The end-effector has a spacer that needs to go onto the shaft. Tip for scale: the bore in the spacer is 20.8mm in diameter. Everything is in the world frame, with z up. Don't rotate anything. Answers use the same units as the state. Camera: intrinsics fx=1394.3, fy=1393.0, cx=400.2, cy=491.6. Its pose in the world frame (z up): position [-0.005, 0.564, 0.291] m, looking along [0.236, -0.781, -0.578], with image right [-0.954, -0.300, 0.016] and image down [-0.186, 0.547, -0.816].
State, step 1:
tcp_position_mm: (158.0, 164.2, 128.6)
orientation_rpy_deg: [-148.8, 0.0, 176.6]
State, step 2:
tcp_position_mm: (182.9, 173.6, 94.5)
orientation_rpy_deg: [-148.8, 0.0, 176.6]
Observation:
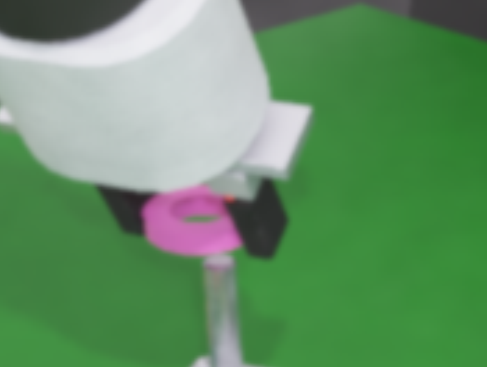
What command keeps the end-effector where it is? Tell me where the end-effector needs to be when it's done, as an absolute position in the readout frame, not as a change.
(182.9, 173.6, 94.5)

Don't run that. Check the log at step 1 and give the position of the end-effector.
(158.0, 164.2, 128.6)

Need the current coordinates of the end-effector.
(182.9, 173.6, 94.5)
